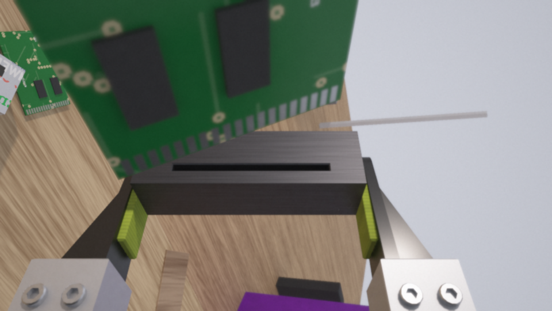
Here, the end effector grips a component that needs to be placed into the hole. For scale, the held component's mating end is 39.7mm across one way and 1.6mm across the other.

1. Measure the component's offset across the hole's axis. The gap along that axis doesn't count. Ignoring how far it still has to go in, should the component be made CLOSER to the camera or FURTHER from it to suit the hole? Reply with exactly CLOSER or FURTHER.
FURTHER
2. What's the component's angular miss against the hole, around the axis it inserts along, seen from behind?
26 degrees counterclockwise
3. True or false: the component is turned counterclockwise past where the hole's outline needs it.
True
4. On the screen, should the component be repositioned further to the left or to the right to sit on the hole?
It should be repositioned further to the right.
